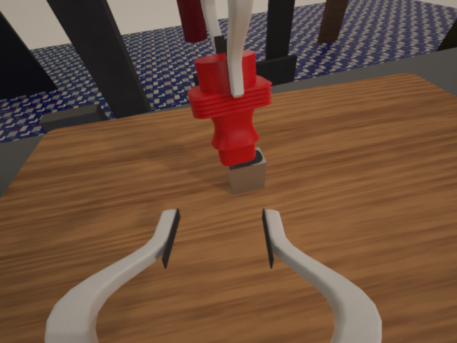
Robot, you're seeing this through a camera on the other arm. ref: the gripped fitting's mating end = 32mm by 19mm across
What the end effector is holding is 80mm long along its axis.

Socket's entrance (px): (245, 158)
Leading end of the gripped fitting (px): (237, 157)
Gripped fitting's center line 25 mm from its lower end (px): (234, 132)
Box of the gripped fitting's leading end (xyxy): [220, 150, 254, 166]
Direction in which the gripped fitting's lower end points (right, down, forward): [0.12, 0.78, 0.61]
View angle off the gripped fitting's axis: 56.0°
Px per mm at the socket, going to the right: 1.1
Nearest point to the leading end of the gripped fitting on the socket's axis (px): (245, 152)

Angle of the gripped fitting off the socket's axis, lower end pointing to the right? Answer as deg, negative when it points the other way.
3.1

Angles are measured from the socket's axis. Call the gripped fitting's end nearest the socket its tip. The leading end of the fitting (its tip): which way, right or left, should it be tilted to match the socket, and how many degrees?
Left, 3.1°

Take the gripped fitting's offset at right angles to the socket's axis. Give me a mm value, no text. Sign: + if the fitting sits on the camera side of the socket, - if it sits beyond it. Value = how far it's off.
7

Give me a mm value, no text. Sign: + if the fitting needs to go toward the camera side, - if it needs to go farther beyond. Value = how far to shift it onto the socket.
-7

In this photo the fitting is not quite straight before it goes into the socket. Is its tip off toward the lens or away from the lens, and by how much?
Toward the lens, 11.0°

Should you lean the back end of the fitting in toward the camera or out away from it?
toward

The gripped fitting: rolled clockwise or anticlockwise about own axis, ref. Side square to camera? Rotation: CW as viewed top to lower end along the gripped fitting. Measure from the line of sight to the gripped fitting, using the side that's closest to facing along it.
Anticlockwise

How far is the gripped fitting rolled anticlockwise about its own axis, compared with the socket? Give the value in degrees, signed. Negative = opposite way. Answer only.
1.4
